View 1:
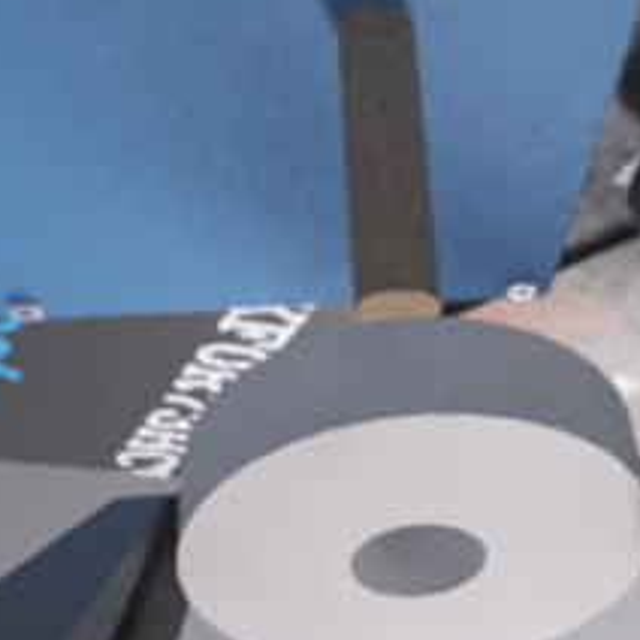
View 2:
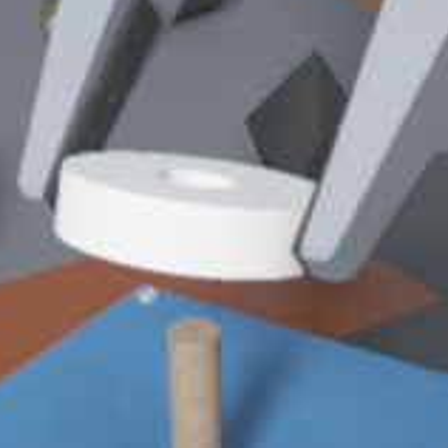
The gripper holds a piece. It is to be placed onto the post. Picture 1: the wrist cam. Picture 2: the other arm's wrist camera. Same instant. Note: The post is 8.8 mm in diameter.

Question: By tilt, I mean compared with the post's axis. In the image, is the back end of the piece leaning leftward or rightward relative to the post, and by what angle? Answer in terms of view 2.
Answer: Rightward, 9°

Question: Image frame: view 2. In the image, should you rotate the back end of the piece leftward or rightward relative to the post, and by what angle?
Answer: Leftward, 9°
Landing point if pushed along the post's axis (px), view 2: (190, 332)
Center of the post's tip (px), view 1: (397, 310)
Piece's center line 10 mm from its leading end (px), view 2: (195, 183)
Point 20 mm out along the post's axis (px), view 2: (189, 221)
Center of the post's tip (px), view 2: (193, 330)
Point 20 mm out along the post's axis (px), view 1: (411, 499)
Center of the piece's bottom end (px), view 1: (409, 466)
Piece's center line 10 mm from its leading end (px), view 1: (417, 555)

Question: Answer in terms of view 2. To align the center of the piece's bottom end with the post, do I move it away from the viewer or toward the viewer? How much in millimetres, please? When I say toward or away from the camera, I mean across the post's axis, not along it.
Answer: Away, 0.7 mm

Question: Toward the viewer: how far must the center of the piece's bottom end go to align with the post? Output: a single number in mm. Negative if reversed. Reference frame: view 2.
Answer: -0.7
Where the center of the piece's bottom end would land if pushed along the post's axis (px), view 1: (397, 314)

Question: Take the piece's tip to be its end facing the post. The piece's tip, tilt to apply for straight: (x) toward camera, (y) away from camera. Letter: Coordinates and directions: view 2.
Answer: y

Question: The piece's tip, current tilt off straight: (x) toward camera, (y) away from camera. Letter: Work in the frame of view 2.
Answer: x
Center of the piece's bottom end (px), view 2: (187, 244)

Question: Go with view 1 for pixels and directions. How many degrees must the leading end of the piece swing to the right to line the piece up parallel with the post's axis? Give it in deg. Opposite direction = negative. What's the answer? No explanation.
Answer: 1
